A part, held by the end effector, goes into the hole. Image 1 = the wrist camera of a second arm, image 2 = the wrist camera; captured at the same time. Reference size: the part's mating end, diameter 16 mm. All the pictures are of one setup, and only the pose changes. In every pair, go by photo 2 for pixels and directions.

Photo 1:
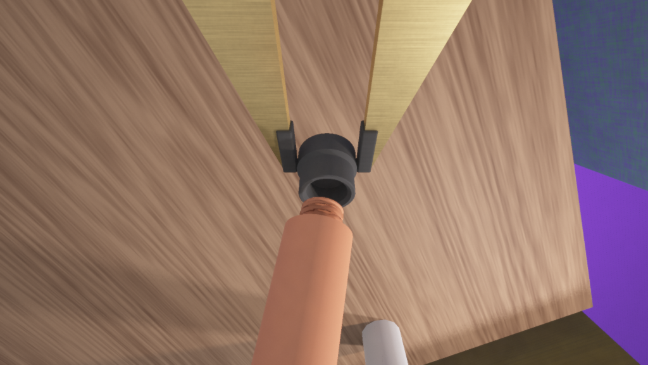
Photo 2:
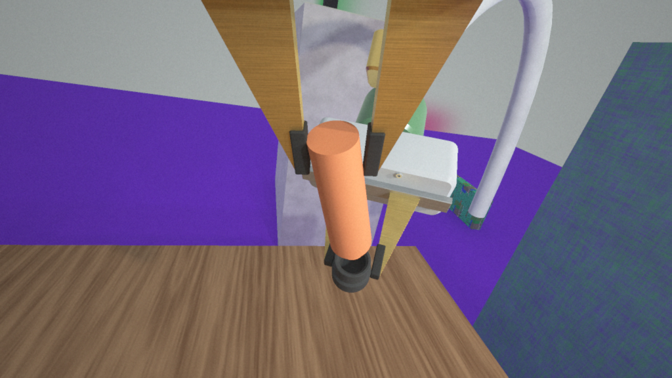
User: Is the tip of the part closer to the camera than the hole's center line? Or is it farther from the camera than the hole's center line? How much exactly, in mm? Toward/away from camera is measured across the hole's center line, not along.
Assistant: Farther, 2.8 mm
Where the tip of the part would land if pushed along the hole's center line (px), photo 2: x=351, y=254

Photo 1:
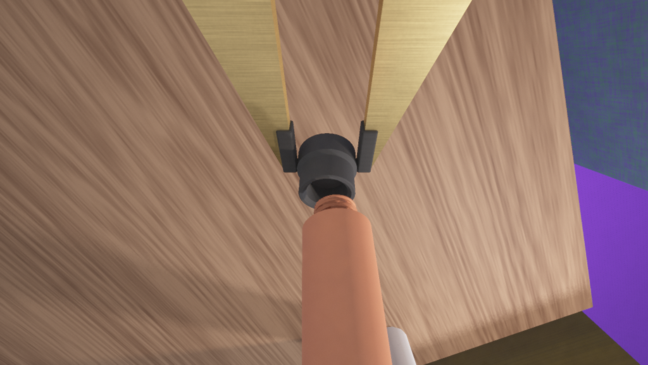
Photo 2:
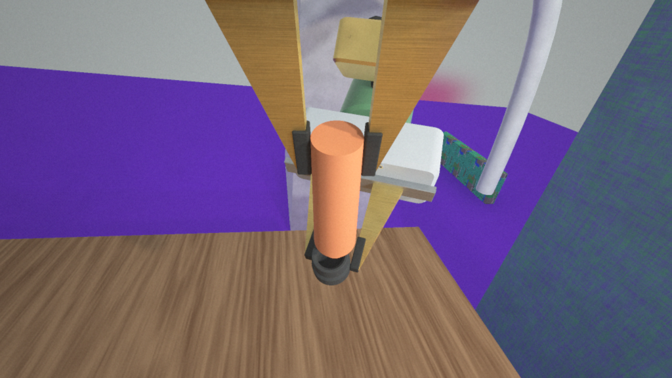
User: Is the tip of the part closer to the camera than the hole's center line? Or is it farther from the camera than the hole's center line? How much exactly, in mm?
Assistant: Farther, 1.0 mm
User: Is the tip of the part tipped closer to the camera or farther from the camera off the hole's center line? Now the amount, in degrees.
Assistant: Closer, 4°
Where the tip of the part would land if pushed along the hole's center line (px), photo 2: x=335, y=251
